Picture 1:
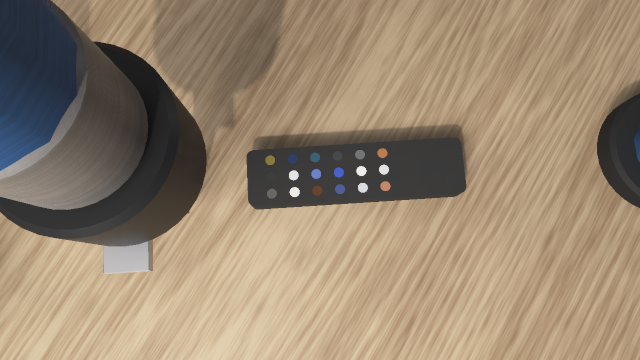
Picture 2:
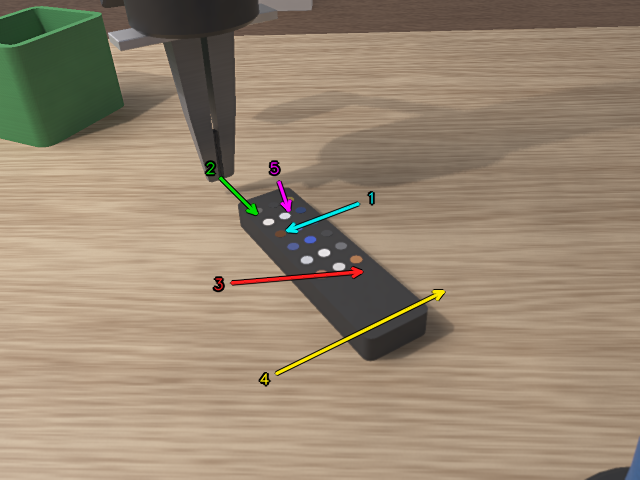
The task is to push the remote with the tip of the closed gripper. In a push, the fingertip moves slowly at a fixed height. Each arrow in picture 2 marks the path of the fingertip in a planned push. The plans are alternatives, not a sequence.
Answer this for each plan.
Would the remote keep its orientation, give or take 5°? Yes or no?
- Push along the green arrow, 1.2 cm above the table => Yes
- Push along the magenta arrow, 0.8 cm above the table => Yes
